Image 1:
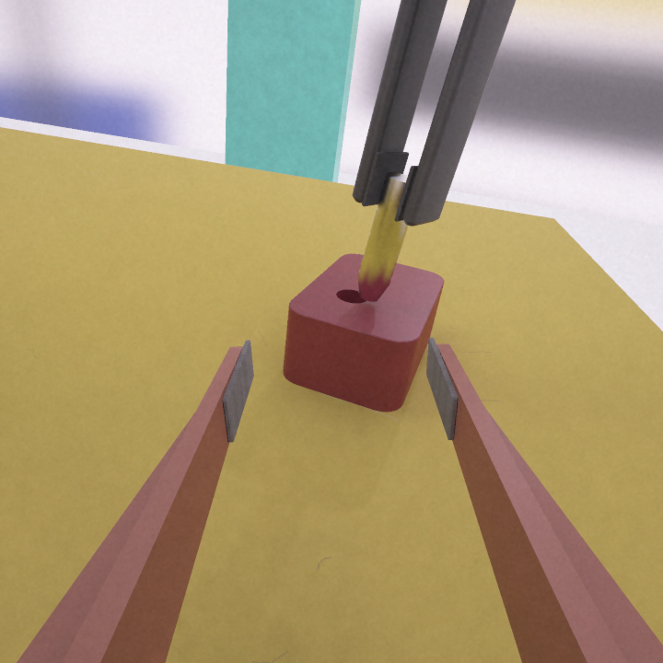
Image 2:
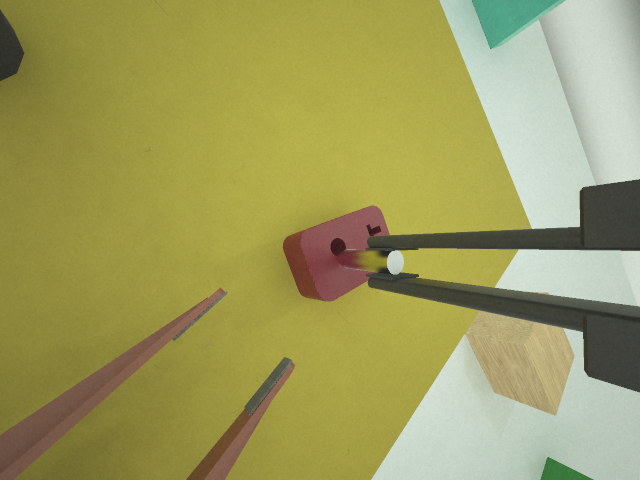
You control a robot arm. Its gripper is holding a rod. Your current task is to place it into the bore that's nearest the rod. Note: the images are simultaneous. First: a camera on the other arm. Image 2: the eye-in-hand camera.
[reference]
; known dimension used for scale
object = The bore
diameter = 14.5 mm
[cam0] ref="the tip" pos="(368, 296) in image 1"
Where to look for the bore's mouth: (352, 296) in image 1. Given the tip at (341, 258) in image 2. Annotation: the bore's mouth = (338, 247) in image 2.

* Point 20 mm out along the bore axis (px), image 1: (358, 254)
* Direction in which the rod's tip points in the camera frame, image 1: [-0.23, 0.83, 0.50]
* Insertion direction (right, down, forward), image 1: [-0.13, 0.87, 0.48]
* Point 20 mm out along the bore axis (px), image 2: (353, 244)
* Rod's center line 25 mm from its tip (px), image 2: (363, 259)
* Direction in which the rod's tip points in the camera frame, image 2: [-0.53, 0.02, 0.85]
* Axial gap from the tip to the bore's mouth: 3 mm
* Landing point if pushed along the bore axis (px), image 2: (339, 258)
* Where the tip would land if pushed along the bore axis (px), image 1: (367, 303)
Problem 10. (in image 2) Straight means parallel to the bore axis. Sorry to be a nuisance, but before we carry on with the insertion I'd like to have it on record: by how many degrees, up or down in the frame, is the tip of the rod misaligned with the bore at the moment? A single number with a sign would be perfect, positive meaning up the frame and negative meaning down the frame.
+6°
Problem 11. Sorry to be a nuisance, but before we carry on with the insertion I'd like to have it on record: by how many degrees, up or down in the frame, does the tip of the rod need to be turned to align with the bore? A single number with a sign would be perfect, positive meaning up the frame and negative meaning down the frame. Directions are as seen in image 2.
-6°
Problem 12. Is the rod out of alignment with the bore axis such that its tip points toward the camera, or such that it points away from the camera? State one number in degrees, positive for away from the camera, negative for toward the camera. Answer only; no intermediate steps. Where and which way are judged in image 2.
-2
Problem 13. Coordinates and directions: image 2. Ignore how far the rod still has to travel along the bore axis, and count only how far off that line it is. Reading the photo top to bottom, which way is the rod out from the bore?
Toward the bottom
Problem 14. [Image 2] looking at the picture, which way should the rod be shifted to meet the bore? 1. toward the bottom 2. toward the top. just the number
2
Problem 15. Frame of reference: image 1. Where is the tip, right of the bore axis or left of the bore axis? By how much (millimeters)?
7 mm right
